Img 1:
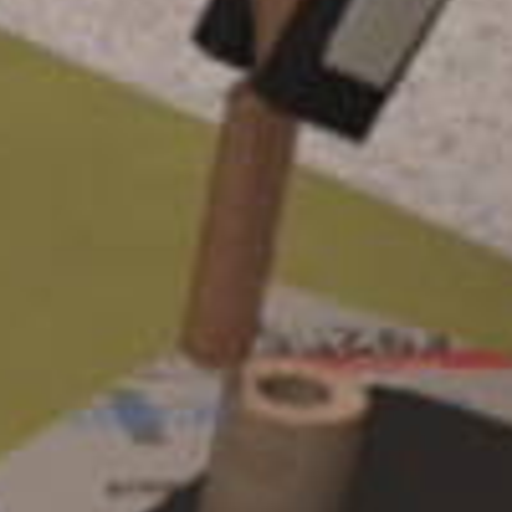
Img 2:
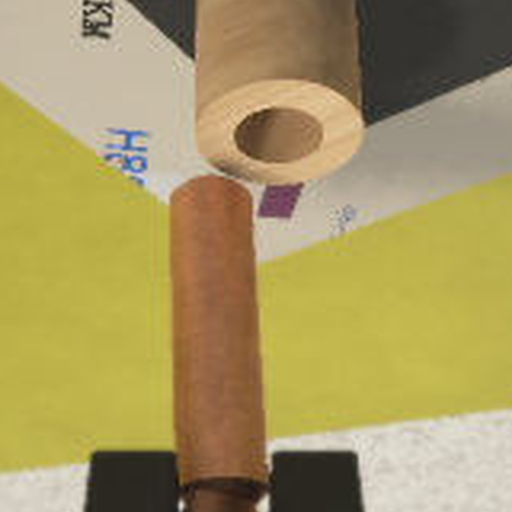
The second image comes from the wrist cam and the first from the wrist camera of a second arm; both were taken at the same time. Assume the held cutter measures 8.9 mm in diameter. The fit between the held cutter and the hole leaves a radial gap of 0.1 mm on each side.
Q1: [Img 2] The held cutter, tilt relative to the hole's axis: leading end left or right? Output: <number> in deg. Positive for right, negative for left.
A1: -2.2
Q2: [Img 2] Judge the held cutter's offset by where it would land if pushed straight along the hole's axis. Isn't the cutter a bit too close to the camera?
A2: No
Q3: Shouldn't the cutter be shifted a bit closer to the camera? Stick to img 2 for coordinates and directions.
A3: Yes
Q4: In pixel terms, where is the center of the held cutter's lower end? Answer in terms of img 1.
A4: x=214, y=357
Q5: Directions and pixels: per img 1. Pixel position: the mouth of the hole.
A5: x=294, y=390
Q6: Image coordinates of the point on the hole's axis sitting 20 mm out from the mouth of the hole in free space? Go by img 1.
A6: x=326, y=233
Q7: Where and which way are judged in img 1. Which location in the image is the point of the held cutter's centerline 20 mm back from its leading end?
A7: x=244, y=203
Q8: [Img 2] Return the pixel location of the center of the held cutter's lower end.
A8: x=210, y=194
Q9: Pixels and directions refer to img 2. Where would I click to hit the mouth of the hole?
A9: x=278, y=136
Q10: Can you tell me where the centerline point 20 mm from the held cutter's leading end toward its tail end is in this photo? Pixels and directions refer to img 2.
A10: x=217, y=364
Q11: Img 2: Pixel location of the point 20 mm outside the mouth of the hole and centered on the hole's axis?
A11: x=283, y=312
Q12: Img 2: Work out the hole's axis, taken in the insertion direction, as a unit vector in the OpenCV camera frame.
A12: [0.00, -0.91, 0.41]
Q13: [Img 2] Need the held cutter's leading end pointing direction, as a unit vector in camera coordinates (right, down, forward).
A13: [-0.04, -0.91, 0.41]
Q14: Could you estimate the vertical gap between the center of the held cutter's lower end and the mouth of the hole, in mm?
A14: 1.8
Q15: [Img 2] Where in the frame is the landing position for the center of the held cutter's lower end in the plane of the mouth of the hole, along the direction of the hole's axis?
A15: x=210, y=180
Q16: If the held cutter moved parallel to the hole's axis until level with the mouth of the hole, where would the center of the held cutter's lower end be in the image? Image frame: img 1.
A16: x=211, y=370
